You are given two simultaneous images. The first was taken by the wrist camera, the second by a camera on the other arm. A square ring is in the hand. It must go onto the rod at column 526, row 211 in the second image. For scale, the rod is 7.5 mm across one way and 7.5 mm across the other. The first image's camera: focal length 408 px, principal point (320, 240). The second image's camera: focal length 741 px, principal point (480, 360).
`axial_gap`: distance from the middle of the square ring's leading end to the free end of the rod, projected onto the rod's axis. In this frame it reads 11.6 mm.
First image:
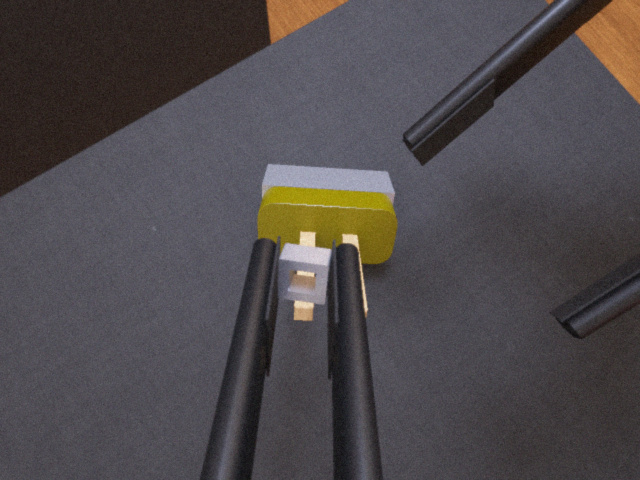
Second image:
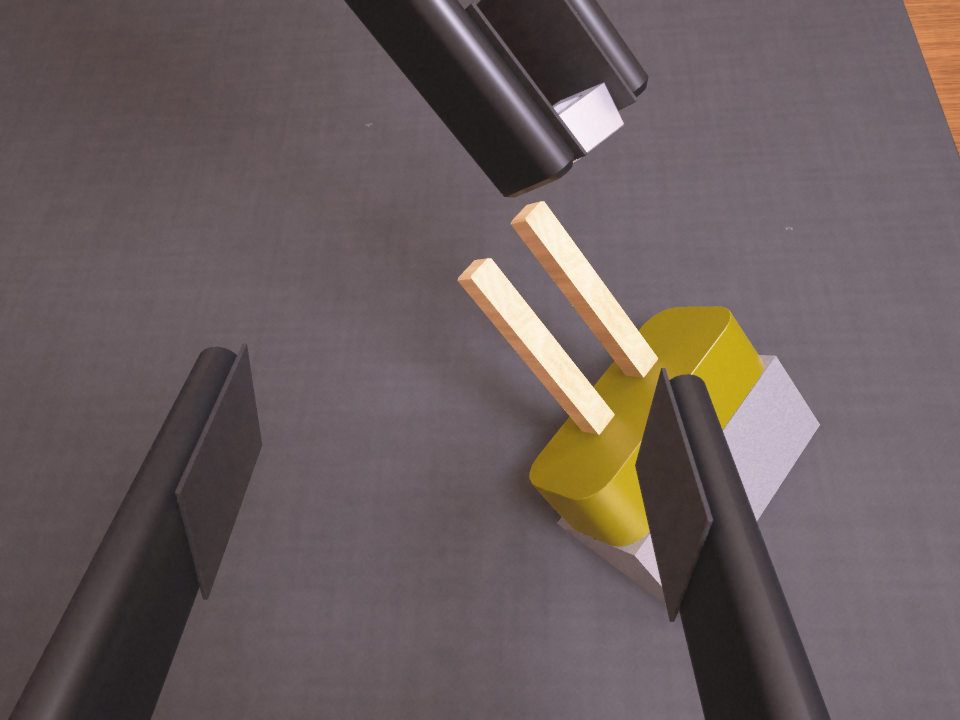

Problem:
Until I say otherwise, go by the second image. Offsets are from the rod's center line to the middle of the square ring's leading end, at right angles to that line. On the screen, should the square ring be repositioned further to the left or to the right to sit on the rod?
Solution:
It should be repositioned further to the left.

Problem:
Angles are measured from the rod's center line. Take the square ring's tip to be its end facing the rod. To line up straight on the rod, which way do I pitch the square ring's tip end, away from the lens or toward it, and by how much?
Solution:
Away from the lens, 4°

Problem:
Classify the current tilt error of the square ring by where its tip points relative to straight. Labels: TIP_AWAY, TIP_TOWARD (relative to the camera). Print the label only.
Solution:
TIP_TOWARD

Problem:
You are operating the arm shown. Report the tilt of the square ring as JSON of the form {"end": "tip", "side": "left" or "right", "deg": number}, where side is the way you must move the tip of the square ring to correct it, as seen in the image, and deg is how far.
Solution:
{"end": "tip", "side": "right", "deg": 7}

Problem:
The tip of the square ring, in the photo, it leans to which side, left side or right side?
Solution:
left

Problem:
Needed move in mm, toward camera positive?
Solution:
-27.5 mm
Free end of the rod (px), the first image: (303, 314)
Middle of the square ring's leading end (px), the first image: (307, 265)
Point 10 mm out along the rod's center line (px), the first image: (302, 332)
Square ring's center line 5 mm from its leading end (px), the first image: (304, 274)
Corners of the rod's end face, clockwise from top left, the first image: (295, 307), (311, 308), (311, 320), (295, 319)
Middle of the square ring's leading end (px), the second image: (578, 149)
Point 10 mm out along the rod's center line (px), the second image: (503, 180)
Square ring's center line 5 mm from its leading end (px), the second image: (567, 128)
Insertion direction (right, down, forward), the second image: [0.60, 0.70, 0.38]
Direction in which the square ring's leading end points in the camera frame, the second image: [0.50, 0.79, 0.34]
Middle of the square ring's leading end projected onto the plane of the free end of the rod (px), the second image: (607, 193)
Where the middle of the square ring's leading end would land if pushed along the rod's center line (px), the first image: (308, 246)

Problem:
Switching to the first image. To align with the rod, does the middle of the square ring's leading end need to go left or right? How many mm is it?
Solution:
Left, 0.4 mm
